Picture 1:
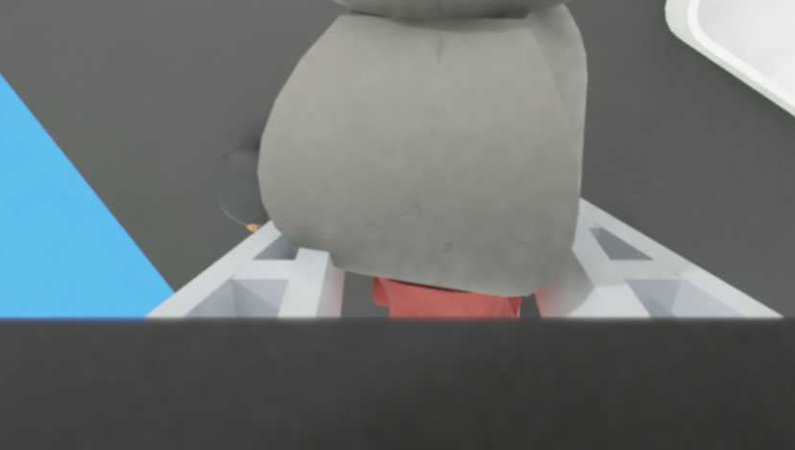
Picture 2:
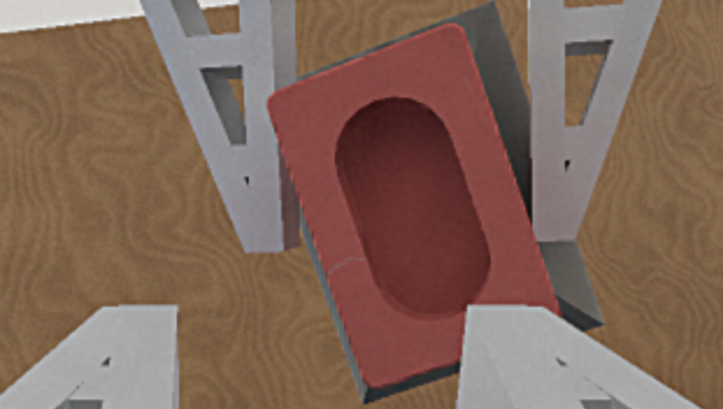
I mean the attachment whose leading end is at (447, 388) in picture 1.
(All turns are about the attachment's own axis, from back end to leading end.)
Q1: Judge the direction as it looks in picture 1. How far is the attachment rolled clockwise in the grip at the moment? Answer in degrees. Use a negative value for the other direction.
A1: 18
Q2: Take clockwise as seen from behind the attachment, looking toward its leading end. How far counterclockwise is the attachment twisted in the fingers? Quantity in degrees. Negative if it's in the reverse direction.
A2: -18
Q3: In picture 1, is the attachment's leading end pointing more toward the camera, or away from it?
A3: away
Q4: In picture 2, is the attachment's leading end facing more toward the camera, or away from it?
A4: toward
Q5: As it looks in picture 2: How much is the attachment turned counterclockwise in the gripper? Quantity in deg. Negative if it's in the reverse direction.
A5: 18
